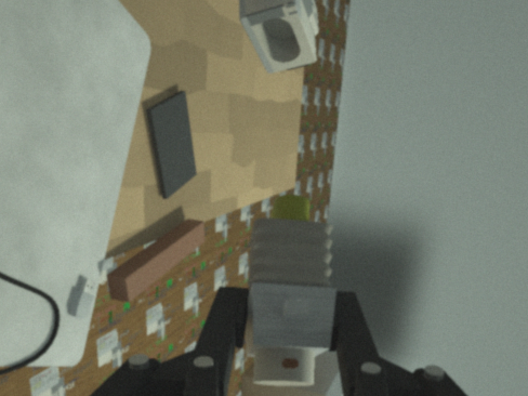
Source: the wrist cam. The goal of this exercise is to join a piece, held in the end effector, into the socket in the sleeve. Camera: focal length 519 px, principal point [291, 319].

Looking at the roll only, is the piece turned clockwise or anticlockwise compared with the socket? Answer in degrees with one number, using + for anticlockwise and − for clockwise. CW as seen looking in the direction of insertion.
-25
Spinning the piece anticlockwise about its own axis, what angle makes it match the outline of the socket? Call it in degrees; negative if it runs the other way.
25
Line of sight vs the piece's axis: 67°
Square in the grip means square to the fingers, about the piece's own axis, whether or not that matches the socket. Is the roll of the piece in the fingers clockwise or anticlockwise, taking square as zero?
Clockwise
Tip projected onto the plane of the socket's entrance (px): [281, 45]
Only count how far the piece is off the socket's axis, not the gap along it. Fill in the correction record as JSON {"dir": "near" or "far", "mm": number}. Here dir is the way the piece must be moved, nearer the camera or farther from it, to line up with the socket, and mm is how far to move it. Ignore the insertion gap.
{"dir": "near", "mm": 1.8}
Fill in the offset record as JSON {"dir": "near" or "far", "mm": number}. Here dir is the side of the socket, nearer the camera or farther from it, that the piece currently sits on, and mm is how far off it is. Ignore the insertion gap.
{"dir": "far", "mm": 1.8}
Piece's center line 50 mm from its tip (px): [284, 359]
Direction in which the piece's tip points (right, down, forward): [0.03, -0.98, 0.18]
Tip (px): [289, 206]
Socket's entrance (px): [280, 41]
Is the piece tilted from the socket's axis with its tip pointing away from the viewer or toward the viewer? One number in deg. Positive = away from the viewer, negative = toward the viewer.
-3
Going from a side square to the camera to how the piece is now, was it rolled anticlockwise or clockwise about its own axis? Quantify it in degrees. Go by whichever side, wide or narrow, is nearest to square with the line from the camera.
Clockwise, 7°
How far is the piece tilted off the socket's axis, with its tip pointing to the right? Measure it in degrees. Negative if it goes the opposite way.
5
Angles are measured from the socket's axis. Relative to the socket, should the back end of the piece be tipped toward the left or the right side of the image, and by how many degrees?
Toward the right side, 5 degrees
